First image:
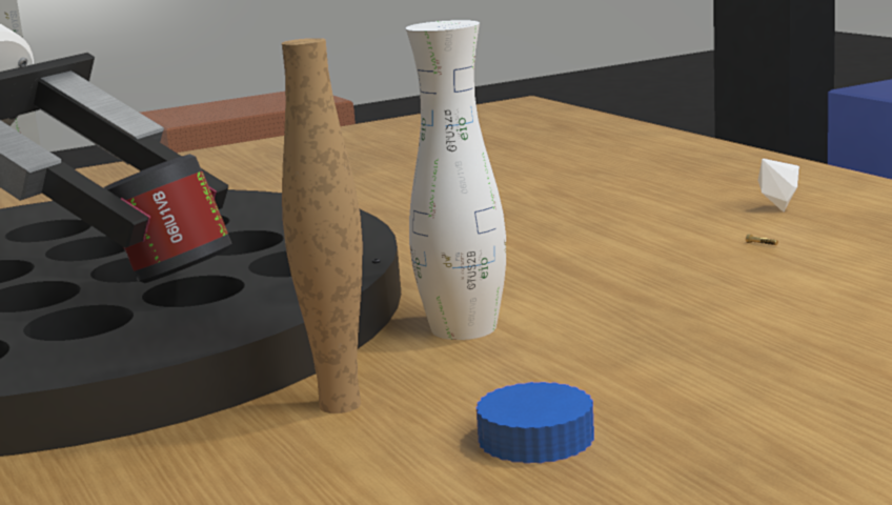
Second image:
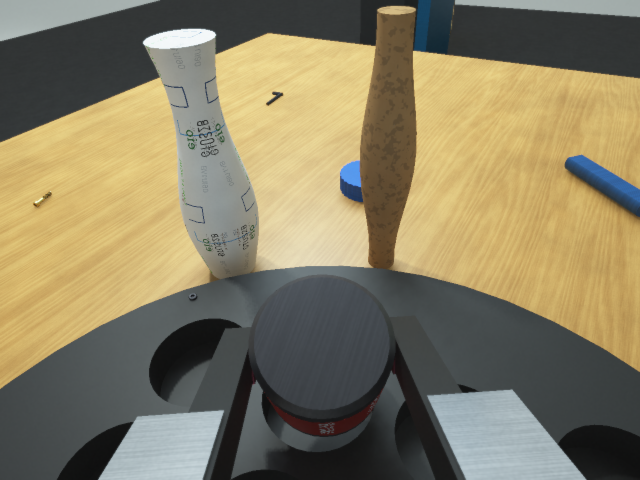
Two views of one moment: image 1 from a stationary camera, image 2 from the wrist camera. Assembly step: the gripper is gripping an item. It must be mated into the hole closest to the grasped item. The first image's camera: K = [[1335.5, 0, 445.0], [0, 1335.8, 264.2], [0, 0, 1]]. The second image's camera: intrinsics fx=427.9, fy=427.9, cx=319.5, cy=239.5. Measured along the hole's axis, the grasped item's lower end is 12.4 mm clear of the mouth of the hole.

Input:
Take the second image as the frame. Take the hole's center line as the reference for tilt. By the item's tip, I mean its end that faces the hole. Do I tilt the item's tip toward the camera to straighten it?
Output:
Yes.

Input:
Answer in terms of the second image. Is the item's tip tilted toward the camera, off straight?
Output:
No.

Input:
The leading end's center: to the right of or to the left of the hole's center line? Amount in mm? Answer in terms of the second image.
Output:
right, 2.9 mm

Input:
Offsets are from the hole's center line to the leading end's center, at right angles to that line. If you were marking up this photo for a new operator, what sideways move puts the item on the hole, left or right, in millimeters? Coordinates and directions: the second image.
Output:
Left, 2.9 mm

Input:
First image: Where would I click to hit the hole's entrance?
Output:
[193, 290]

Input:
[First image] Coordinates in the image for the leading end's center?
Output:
[187, 266]

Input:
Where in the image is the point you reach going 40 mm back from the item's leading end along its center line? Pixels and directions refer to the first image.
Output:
[151, 181]

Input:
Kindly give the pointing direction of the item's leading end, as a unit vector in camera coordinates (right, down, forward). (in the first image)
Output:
[0.36, 0.92, 0.11]

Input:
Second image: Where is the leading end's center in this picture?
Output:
[323, 375]

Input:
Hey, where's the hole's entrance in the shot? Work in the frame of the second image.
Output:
[318, 394]

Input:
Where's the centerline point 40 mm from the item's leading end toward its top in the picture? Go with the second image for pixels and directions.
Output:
[321, 343]

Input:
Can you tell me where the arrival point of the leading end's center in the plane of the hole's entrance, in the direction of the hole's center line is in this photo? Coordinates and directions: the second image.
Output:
[325, 393]

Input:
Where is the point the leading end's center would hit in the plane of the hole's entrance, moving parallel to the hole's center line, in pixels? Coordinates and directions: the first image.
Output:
[190, 292]
